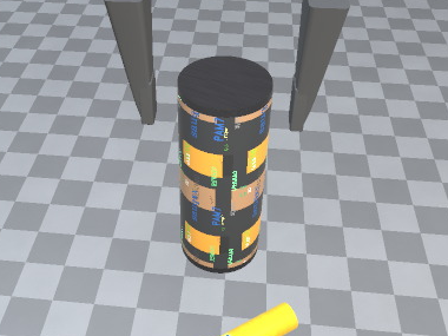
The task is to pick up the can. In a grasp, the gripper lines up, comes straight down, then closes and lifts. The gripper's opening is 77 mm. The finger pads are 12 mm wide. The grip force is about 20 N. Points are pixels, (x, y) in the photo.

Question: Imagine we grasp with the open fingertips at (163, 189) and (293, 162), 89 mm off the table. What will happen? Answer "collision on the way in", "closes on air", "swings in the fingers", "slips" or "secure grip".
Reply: slips
